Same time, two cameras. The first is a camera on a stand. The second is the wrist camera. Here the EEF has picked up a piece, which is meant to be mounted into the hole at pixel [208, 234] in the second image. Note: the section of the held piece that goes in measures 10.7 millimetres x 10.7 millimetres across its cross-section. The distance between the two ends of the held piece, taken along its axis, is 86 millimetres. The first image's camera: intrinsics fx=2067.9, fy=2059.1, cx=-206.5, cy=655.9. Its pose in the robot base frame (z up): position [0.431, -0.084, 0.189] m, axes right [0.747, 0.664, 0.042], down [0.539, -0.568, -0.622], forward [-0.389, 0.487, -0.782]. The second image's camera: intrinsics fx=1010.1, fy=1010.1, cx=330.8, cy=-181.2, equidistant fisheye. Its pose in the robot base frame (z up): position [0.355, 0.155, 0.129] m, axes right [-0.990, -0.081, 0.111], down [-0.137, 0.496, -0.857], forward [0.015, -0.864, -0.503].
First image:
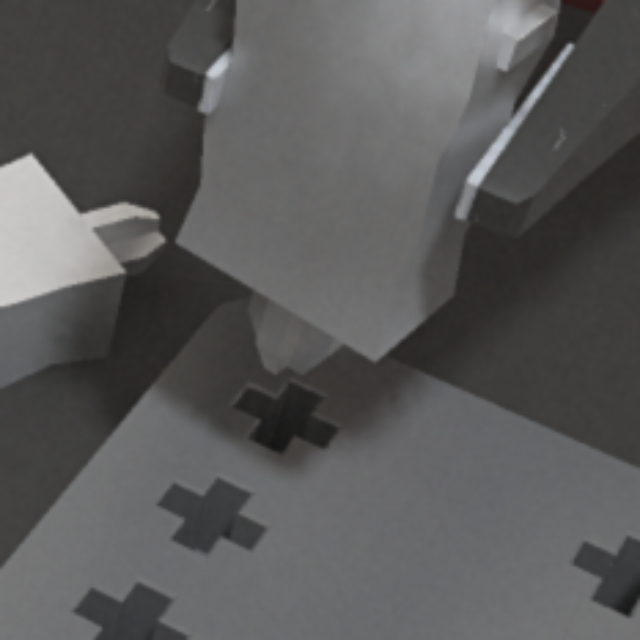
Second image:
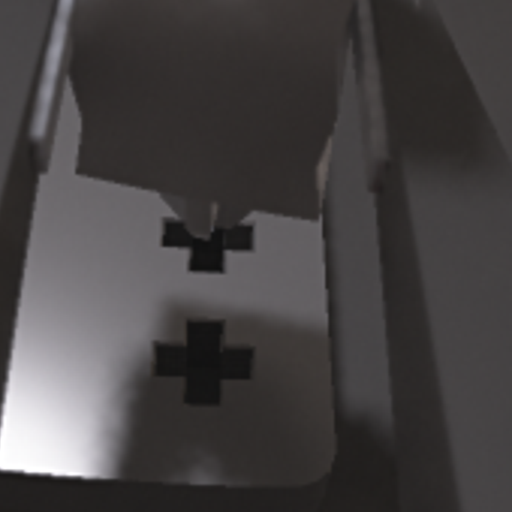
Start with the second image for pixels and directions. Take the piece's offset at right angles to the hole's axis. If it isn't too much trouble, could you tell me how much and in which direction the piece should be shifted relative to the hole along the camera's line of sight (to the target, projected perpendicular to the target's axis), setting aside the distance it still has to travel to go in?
10.0 mm away from the camera
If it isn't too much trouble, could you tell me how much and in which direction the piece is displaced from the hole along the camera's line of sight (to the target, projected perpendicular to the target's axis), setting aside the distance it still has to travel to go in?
10.0 mm toward the camera
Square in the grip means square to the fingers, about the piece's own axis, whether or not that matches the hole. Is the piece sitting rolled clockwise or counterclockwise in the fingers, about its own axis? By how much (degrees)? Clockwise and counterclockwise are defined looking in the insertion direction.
10 degrees clockwise
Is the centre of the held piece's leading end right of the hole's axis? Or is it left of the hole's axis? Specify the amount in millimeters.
0.3 mm left
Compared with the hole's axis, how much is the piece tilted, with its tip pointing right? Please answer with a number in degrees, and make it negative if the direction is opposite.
0
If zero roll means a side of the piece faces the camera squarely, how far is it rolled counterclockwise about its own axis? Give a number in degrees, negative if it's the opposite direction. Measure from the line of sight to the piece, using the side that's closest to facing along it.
-10
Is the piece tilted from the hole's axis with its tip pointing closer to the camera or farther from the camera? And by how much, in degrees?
0 degrees
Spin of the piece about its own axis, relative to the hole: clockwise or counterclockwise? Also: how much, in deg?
10 degrees clockwise
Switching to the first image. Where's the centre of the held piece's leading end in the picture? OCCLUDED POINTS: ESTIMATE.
(285, 358)
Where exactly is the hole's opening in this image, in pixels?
(212, 513)
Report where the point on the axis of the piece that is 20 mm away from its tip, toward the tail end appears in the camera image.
(329, 218)
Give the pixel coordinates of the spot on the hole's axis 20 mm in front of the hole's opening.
(249, 389)
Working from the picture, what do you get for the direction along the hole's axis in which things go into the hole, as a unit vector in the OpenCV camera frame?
[-0.04, 0.62, 0.78]
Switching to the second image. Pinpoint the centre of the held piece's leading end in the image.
(206, 219)
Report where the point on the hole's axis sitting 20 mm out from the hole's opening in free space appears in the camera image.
(212, 140)
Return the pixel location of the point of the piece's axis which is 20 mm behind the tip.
(211, 105)
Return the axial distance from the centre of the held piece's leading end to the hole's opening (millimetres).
17.1
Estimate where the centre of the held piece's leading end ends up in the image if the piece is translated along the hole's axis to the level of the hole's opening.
(203, 295)
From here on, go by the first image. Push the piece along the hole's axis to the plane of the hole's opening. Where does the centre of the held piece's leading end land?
(252, 464)
